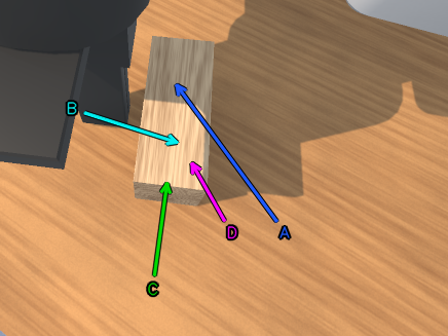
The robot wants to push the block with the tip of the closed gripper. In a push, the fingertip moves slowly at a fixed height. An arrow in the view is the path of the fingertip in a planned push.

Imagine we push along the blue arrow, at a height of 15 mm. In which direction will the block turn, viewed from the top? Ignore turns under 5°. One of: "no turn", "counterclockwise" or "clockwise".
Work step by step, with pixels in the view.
The push goes from [276, 220] to [176, 85].
In the view, it goes mostly up.
The center of mass is at [174, 120].
The push's line passes right of the center of mass.
Pushing up, right of the center of mass, turns it counterclockwise.
Answer: counterclockwise
